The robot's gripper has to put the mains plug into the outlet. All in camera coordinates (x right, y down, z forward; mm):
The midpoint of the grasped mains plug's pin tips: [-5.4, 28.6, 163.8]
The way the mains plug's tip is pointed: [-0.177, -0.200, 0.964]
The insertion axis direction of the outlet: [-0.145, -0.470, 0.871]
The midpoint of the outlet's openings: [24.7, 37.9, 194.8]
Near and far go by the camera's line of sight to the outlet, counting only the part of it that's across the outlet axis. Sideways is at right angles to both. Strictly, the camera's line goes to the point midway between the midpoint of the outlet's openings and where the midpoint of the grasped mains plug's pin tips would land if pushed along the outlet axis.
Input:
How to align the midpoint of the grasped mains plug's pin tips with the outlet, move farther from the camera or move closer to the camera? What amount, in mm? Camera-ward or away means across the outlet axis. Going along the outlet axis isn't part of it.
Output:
30.5 mm farther
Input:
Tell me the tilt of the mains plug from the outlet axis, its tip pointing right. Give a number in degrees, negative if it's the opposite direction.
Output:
-6
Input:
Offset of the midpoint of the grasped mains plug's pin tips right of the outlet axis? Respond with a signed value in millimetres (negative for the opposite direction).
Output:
-26.2
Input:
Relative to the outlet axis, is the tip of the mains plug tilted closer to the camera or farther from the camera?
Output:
farther
